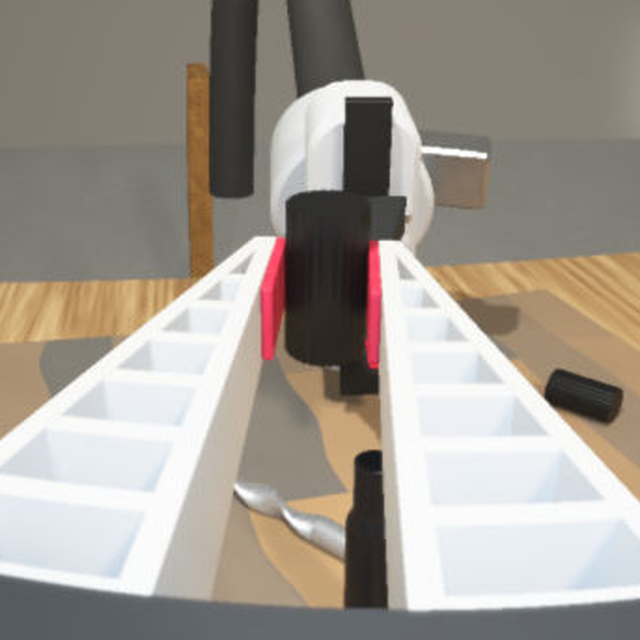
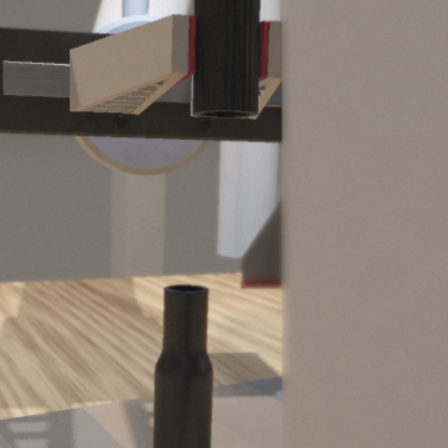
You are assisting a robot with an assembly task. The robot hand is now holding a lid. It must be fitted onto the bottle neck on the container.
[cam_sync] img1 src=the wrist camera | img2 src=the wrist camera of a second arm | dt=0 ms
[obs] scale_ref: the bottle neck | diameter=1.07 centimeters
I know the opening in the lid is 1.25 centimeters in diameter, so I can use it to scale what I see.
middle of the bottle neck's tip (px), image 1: (375, 460)
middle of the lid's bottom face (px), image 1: (324, 346)
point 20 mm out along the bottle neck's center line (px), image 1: (378, 392)
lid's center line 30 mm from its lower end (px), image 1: (328, 211)
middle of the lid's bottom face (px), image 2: (225, 114)
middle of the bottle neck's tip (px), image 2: (186, 288)
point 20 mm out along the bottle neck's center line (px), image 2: (188, 203)
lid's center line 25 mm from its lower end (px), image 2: (226, 12)
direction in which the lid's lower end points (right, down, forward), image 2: [-0.01, 0.99, 0.13]
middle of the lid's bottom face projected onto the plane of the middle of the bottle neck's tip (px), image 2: (219, 275)
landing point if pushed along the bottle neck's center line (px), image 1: (323, 505)
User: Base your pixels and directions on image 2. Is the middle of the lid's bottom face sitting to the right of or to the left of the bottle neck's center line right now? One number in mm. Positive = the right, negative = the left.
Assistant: 8.1
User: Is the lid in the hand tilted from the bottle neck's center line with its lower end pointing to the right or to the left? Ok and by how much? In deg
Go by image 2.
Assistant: right, 1.2°
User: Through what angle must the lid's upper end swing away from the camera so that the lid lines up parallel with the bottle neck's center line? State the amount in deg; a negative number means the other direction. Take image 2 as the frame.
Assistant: -3.2
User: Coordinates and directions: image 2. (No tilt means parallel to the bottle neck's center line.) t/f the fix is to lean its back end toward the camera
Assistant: true
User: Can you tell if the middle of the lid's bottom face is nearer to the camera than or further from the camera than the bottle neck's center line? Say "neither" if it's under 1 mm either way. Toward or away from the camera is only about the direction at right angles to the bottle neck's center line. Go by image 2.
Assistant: further
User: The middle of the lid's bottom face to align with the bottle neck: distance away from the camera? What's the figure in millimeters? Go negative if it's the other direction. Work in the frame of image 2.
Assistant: -21.4
